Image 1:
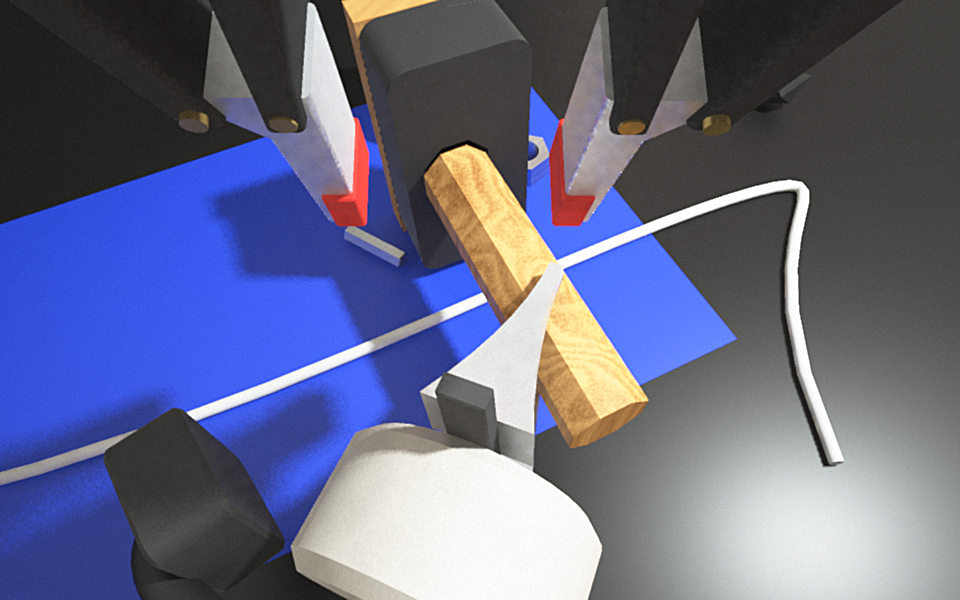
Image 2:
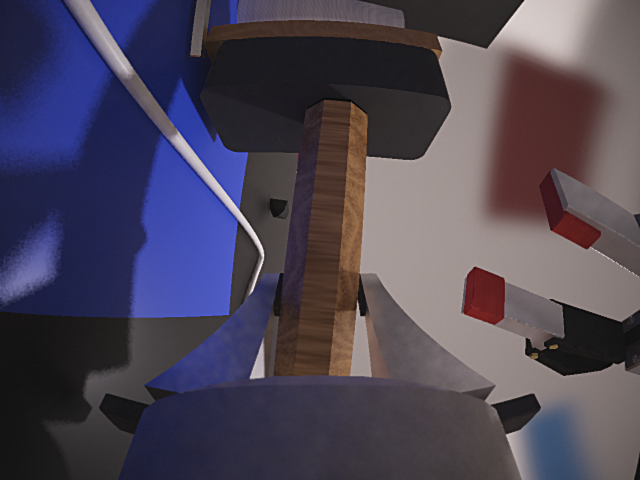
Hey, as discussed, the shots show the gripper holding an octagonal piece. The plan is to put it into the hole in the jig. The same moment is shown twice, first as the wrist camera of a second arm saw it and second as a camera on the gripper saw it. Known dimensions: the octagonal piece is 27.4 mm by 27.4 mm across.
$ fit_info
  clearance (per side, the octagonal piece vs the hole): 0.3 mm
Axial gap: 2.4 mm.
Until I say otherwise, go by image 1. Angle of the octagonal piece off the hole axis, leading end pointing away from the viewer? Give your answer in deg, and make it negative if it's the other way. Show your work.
If it were straight, the octagonal piece would be seen about 48° from end-on
It's seen about 51° from end-on
Its back end leans 51 - 48 = 3° away from the viewer, so its leading end points toward the viewer
Answer: -3
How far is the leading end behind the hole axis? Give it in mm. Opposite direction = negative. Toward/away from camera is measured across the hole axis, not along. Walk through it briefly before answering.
Image 1: leading end at (455,173), hole at (457,169)
Image 2: leading end at (336,119), hole at (335,118)
Let g be the gap along the axis, d the offset away from image 1's camera, and s the offset to the right in image 1
s ≈ -1.6 mm
In image 1 it looks 1.1 mm out along the axis: 0.74 g + 0.68 d = 1.1
In image 2 it looks 0.5 mm across the axis (right is positive): -0.97 d + 0.26 s = 0.5
Solving: g = 2.4 mm, d = -0.9 mm
Answer: -0.9
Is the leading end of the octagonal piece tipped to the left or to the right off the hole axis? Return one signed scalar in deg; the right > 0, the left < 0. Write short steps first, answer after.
Leading end at (455,173)
50 mm back along its center line: (510,263)
If it were straight, that would be at (505,262)
The difference has a component of 3.5 px to the right
At about 2.69 px/mm, that's 3.5 / 2.69 = 1.3 mm
Its back end leans asin(1.3 / 50) = 1° that way, so its leading end points to the left
Answer: -1
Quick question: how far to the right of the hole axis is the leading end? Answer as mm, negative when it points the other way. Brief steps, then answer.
Leading end at (455,173), hole at (457,169)
Gap along the axis ≈ 2.4 mm
Pushed straight in, it lands at (453,169)
Its miss has a component of 3.7 px to the left
Scale that way ≈ 2.4 px/mm
Offset = 3.7 / 2.4 = 1.5 mm
Answer: -1.5
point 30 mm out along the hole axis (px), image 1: (486,219)
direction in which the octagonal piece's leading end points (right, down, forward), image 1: [-0.43, -0.78, 0.46]
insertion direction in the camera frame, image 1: [-0.39, -0.77, 0.51]
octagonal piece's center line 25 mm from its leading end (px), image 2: (331,166)
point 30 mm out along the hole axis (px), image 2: (333,172)
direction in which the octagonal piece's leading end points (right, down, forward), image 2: [0.10, -0.97, 0.22]
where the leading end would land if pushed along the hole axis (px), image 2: (336,115)
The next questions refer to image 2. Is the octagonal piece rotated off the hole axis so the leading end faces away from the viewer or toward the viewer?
toward
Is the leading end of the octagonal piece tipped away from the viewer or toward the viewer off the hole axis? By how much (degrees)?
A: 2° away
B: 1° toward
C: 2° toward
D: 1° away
C
